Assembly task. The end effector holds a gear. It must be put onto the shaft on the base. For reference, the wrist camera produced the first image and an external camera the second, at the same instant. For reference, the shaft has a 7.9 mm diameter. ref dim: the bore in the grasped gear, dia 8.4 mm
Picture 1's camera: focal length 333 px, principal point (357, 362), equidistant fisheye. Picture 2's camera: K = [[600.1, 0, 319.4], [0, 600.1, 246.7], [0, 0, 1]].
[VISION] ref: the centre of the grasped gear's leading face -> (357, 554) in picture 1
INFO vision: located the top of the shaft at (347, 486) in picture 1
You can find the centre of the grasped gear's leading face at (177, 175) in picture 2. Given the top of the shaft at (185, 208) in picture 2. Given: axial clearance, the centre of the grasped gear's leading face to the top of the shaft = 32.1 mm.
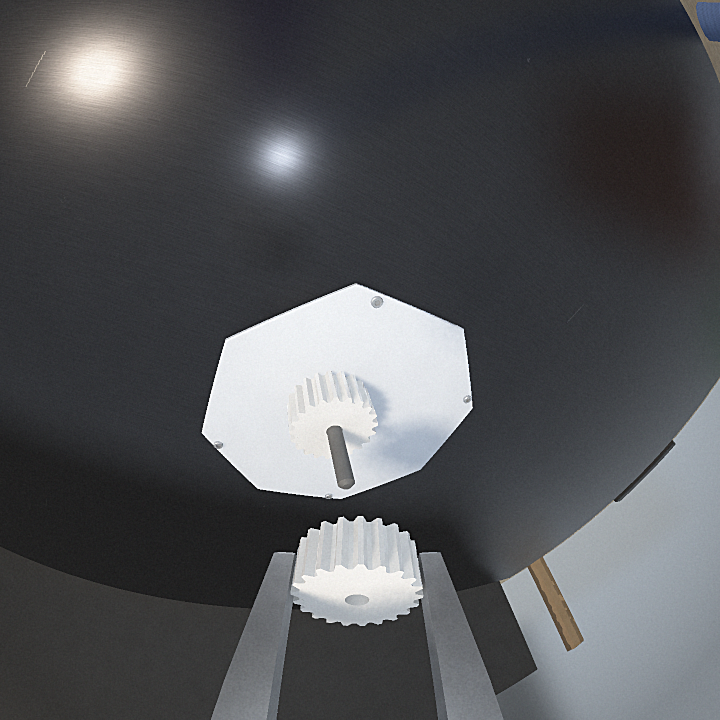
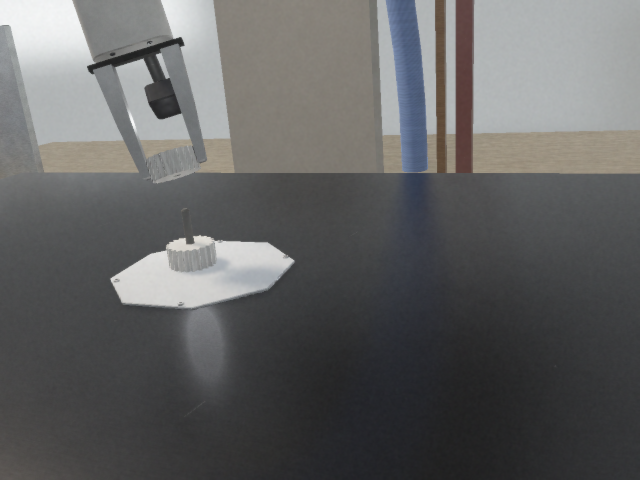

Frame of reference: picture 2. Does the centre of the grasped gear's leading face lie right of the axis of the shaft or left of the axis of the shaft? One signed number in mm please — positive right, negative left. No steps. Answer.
-2.5
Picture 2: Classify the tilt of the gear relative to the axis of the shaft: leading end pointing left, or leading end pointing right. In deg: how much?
right, 10°
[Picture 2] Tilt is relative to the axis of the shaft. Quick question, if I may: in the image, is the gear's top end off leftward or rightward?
It is off 10° leftward.
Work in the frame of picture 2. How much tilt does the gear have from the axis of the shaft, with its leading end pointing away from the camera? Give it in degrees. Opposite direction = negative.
-18
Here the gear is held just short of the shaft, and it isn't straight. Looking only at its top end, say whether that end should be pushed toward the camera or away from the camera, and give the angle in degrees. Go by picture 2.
Toward the camera, 18°
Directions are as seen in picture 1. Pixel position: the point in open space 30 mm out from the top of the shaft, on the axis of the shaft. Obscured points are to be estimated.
(362, 548)
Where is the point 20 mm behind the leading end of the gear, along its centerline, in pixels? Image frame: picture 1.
(357, 597)
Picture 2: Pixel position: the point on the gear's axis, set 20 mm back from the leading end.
(169, 154)
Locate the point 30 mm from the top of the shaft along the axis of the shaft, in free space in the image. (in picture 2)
(180, 177)
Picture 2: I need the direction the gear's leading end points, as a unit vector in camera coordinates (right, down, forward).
[0.31, 0.95, 0.07]
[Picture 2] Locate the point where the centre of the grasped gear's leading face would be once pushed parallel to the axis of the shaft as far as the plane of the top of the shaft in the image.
(182, 209)
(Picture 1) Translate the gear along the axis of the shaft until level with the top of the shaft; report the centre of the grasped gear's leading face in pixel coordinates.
(341, 489)
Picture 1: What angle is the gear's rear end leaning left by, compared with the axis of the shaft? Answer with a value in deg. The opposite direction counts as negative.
10
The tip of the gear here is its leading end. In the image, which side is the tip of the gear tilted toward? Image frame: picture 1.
Right
